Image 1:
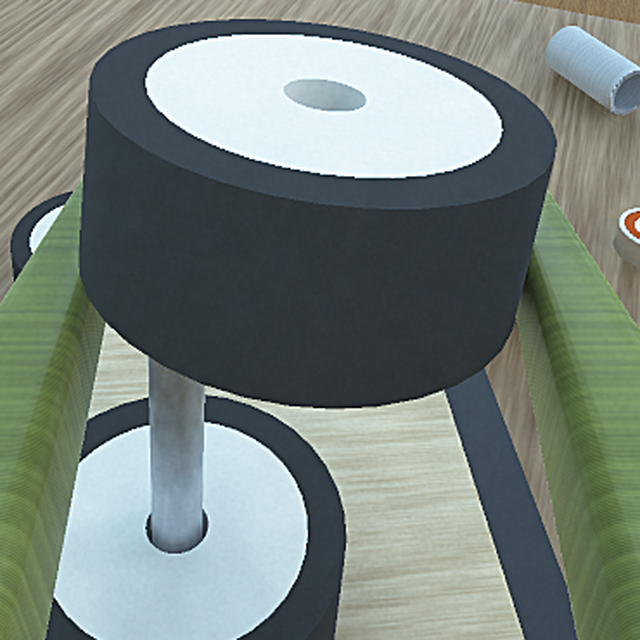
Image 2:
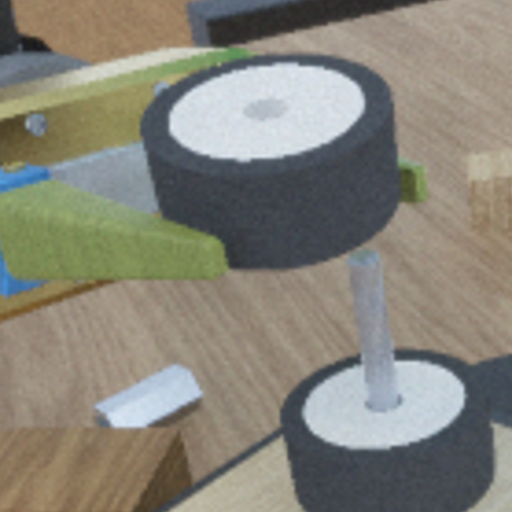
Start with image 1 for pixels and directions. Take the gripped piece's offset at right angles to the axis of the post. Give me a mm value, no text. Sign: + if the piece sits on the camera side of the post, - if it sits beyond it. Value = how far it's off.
6
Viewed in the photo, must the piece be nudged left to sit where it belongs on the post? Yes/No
Yes
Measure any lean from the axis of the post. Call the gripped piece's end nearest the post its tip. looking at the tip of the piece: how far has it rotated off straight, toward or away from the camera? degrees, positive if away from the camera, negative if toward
-8°
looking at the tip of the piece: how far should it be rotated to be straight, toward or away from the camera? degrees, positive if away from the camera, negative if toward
+8°
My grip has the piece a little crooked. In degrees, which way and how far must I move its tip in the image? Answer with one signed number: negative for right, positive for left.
-4°
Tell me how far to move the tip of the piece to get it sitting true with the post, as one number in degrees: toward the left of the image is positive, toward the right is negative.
-4°
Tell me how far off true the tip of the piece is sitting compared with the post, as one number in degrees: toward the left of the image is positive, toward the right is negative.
4°
